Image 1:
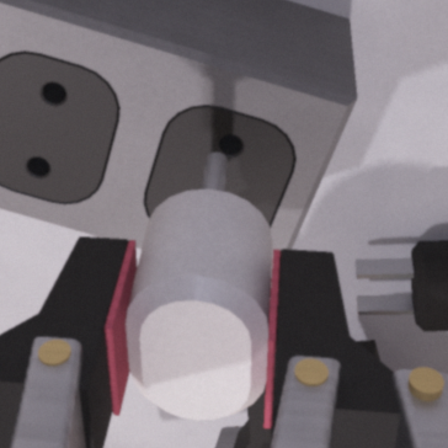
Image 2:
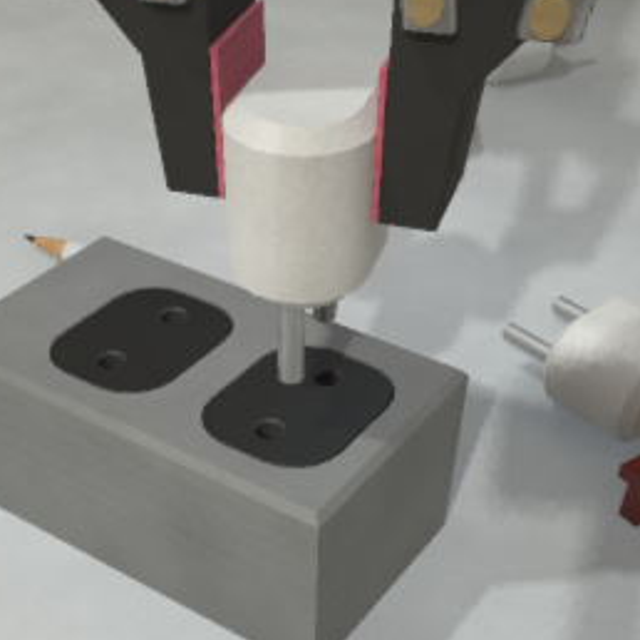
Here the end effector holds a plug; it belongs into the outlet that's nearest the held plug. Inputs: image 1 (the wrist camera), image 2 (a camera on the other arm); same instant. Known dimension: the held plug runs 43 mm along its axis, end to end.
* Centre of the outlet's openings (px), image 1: (217, 181)
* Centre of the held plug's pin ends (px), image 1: (216, 199)
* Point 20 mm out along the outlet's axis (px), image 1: (208, 240)
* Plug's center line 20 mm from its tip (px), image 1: (208, 265)
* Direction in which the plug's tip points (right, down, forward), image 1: [0.10, -0.55, 0.83]
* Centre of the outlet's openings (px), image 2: (299, 402)
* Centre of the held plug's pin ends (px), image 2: (308, 347)
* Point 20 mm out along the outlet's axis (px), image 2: (300, 302)
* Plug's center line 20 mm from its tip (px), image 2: (310, 239)
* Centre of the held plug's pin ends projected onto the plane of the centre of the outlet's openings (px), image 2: (307, 394)
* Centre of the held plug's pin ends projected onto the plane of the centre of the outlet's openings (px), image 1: (221, 171)

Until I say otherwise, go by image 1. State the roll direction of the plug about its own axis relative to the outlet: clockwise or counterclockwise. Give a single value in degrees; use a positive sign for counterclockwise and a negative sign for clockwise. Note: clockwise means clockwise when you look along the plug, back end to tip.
16

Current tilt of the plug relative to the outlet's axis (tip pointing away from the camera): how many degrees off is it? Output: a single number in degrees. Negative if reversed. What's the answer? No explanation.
-2

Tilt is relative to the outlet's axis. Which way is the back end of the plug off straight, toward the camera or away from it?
Away from the camera, by 2°.

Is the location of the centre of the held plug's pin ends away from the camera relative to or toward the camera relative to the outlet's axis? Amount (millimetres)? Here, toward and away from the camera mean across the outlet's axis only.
Toward, 2.7 mm

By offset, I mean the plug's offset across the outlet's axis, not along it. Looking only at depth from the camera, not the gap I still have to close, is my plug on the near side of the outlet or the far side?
It's on the near side.
